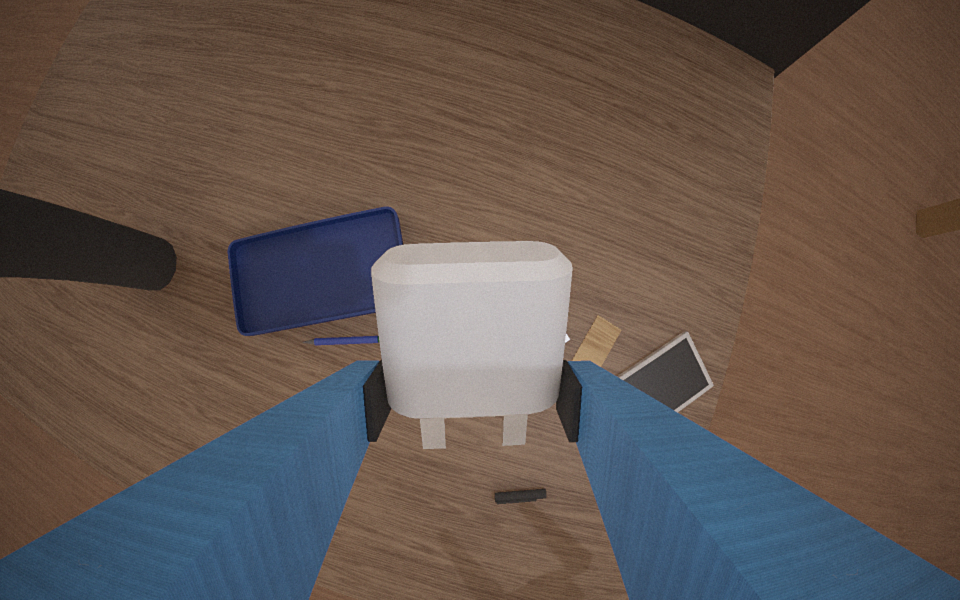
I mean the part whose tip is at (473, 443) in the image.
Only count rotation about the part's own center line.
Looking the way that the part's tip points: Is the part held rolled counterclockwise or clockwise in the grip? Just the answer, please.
Counterclockwise
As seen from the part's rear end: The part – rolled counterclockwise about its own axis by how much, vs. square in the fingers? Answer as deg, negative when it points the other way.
4
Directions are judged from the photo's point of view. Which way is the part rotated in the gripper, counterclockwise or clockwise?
Counterclockwise
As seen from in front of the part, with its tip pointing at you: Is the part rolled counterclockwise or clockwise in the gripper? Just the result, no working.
Clockwise
